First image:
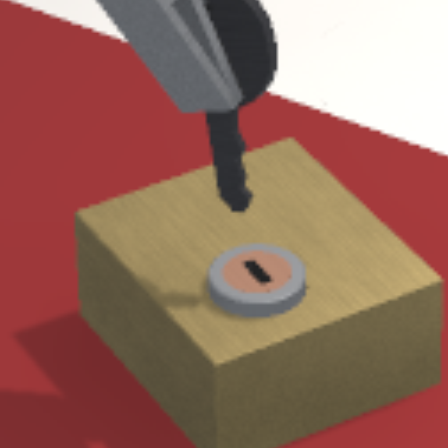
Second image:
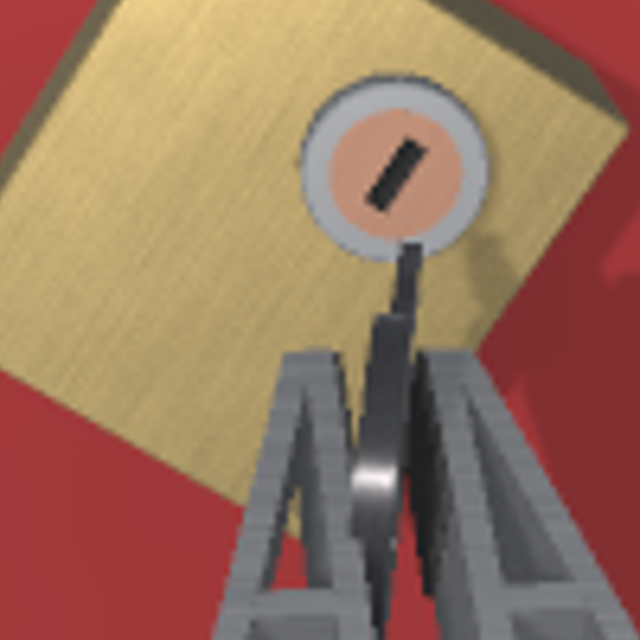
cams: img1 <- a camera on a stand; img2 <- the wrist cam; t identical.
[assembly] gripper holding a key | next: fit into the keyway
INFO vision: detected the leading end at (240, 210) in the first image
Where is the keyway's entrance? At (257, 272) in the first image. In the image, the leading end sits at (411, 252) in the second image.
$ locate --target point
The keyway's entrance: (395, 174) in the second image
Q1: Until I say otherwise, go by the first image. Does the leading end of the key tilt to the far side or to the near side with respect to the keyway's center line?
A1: near side
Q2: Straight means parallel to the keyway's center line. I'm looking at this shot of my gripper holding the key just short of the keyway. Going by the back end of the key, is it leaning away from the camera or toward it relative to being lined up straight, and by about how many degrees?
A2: Away from the camera, 14°
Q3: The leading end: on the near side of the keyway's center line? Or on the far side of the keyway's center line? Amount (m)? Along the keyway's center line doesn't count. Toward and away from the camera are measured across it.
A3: 0.0011 m to the far side
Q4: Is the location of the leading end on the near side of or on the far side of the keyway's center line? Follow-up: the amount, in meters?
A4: 0.0011 m to the far side
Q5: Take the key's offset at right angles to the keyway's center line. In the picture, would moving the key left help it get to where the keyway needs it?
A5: No
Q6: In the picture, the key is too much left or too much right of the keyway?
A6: Too much left
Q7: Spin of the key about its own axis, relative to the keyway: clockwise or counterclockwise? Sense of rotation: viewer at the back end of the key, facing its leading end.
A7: counterclockwise
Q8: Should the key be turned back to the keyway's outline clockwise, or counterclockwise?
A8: clockwise
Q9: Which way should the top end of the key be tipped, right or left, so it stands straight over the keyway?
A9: It should be tipped right.
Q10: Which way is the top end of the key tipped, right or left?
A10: It's tipped left.
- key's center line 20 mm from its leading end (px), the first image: (224, 111)
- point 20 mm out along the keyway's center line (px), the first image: (256, 186)
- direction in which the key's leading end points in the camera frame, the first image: [0.16, 0.92, 0.35]
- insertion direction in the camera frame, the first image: [0.03, 0.82, 0.57]
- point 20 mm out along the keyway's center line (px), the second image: (414, 241)
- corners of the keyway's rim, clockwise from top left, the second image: (406, 135), (428, 149), (385, 213), (362, 200)
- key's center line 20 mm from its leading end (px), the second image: (394, 379)
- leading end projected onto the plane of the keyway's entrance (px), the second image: (399, 205)
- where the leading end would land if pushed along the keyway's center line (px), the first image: (241, 268)
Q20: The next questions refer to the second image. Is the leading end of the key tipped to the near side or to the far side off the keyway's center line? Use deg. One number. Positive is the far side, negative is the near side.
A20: -11
